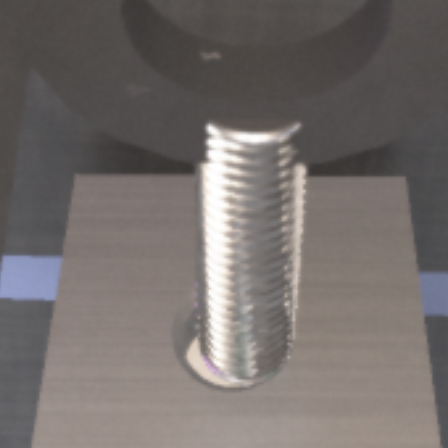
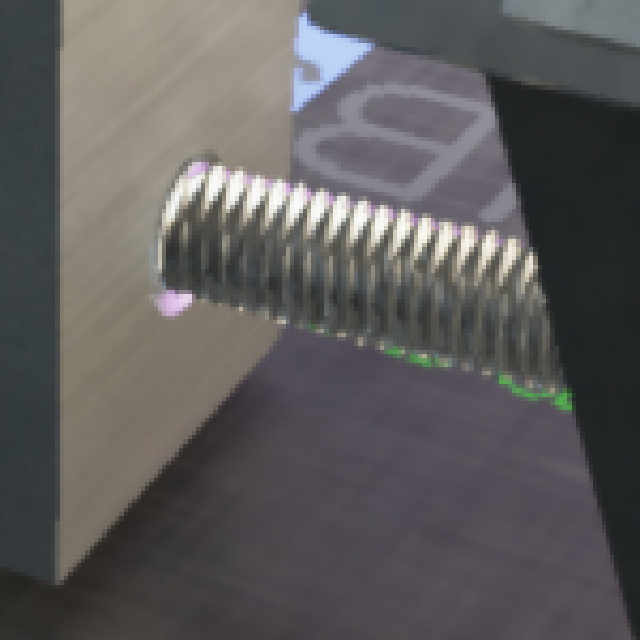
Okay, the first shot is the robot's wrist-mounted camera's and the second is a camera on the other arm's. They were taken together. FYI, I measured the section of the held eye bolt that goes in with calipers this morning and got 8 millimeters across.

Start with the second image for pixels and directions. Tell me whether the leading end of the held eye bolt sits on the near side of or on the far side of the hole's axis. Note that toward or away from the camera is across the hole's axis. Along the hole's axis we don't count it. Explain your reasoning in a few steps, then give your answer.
The second image: tip at x=184, y=227, hole at x=188, y=232
The first image: tip at x=245, y=339, hole at x=232, y=330
Let g be the gap along the axis, d the offset away from the second image's camera, and s the offset downward in the second image
s ≈ -0.2 mm
In the second image it looks -0.3 mm out along the axis: 0.93 g + 0.37 d = -0.3
In the first image it looks 1.0 mm across the axis (right is positive): -0.84 d + 0.54 s = 1.0
Solving: g = 0.2 mm, d = -1.3 mm
Final answer: Near side
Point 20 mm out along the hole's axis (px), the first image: x=232, y=175
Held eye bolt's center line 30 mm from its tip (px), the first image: x=253, y=95
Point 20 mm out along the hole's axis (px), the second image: x=508, y=317
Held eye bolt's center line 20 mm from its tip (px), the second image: x=507, y=308
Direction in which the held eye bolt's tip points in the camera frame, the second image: [-0.90, -0.26, 0.34]
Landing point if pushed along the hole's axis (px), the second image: x=180, y=226
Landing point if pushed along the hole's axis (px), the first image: x=245, y=341
